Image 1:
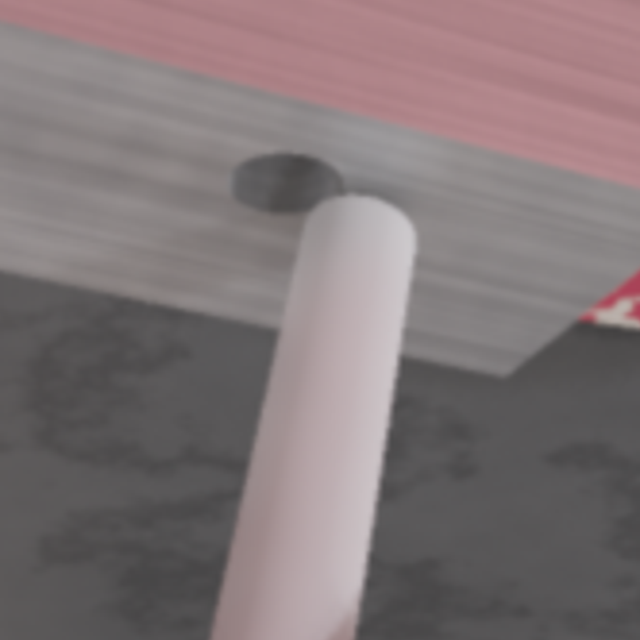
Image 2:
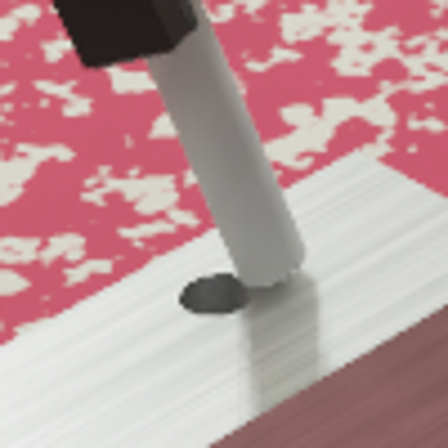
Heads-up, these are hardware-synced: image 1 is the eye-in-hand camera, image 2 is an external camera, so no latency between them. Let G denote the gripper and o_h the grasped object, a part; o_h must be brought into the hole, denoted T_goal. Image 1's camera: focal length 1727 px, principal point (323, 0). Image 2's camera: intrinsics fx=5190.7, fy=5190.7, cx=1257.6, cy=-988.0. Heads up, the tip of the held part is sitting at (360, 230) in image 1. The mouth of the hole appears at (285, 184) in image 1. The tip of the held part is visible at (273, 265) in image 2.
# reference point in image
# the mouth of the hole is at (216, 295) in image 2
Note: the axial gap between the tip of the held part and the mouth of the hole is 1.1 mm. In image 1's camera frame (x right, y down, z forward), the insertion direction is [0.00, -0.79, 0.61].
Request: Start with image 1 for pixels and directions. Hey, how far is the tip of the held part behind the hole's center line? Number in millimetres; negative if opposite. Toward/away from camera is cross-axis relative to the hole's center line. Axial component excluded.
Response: 4.3

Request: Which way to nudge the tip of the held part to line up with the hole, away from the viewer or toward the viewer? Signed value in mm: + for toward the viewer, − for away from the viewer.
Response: 4.3

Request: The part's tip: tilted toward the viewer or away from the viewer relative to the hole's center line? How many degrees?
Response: away, 14 deg

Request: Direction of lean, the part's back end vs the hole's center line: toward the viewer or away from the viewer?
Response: toward

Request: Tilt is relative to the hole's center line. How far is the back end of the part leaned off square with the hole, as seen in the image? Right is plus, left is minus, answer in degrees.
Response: -9°
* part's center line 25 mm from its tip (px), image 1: (301, 540)
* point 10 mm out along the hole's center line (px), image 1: (283, 318)
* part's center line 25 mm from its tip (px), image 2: (195, 83)
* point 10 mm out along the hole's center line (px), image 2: (211, 215)
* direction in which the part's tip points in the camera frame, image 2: [0.25, 0.87, 0.42]
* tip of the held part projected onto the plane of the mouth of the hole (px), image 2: (274, 274)
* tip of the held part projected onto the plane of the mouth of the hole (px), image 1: (360, 216)

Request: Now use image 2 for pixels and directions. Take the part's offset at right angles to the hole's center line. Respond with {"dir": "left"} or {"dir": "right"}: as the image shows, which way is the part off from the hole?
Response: {"dir": "right"}
